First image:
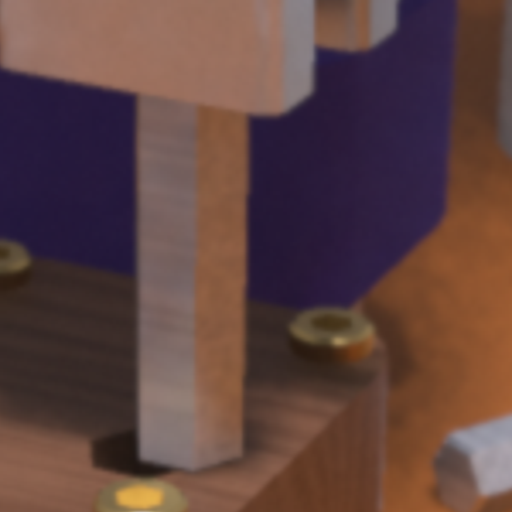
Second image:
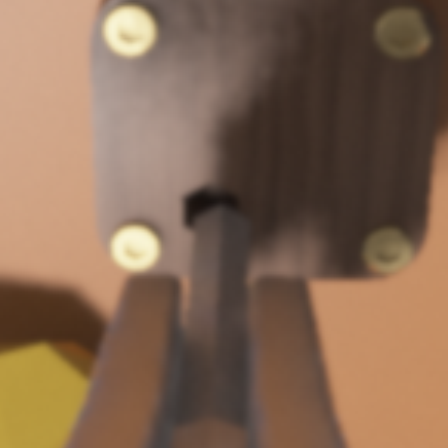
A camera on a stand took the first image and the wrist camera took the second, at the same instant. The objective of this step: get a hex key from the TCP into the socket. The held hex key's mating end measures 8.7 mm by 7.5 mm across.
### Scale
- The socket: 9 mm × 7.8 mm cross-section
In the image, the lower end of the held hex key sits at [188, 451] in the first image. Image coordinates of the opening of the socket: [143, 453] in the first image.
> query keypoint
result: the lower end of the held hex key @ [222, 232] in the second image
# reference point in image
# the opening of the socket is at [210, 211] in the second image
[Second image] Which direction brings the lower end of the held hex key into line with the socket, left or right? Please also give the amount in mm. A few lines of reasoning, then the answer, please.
Tip at [222, 232], socket at [210, 211]
Gap along the axis ≈ 0.2 mm
Pushed straight in, it lands at [222, 231]
Its miss has a component of 13.1 px right
Scale that way ≈ 7.36 px/mm
Offset = 13.1 / 7.36 = 1.8 mm
Answer: 1.8 mm left
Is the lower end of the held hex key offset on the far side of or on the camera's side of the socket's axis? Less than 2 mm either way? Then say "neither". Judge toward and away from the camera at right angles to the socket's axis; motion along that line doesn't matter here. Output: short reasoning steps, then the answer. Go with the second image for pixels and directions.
The second image: tip at [222, 232], socket at [210, 211]
The first image: tip at [188, 451], socket at [143, 453]
Let g be the gap along the axis, d the offset away from the second image's camera, and s the offset to the right in the second image
s ≈ 1.8 mm
In the second image it looks 2.7 mm out along the axis: 0.43 g + 0.9 d - 0.01 s = 2.7
In the first image it looks 0.2 mm out along the axis: 0.9 g - 0.21 d + 0.38 s = 0.2
Solving: g = 0.2 mm, d = 2.9 mm
Answer: Far side
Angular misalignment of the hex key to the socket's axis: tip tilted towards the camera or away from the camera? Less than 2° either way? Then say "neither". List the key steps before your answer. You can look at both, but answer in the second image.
Tip at [222, 232]
50 mm back along its center line: [211, 440]
If it were straight, that would be at [211, 440]
The difference has a component of 0.0 px towards the camera
At about 7.84 px/mm, that's 0.0 / 7.84 = 0.0 mm
Its tail end leans asin(0.0 / 50) = 0° that way
Answer: neither
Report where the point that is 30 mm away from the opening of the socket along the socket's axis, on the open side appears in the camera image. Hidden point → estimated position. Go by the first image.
[143, 62]
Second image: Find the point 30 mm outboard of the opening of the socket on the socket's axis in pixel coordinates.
[202, 321]
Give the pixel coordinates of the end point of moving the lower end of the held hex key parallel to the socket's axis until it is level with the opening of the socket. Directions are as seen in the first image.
[188, 452]
